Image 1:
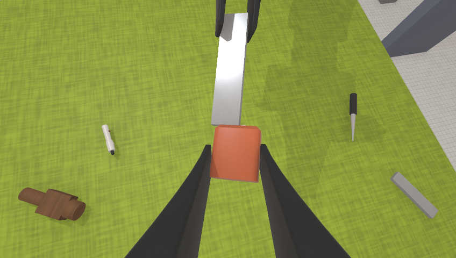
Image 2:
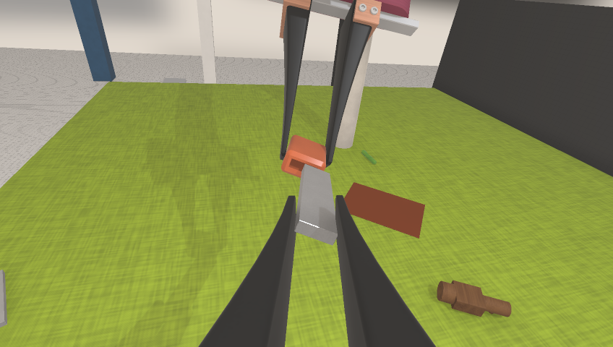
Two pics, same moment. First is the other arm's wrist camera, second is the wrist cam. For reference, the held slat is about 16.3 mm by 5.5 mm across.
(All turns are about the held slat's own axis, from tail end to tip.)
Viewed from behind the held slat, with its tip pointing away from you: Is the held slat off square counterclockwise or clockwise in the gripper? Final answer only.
Clockwise

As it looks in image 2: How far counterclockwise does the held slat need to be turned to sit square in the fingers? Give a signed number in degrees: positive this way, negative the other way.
+22.9
